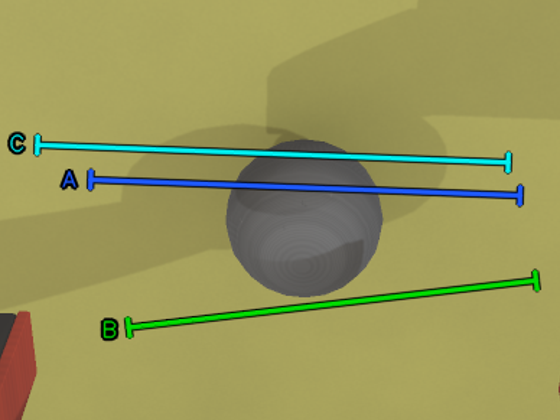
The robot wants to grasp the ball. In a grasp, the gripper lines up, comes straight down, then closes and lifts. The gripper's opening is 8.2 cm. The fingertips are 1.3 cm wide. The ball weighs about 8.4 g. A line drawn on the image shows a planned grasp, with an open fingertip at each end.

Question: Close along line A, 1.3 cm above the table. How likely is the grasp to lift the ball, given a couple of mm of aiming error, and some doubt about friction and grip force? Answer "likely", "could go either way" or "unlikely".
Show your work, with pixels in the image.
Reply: Open fingertips: [90, 179] and [520, 195]
Way in: clear.
The fingers overlap it by 1.7 cm from their tips.
Width at the pads: 2.9 cm
Once gripped, the pads press on it head-on.
Weight: about 8.4 g
Center of mass: [304, 217], 0.6 cm horizontally from the middle of where it's gripped
The pads can hold that.
Answer: likely
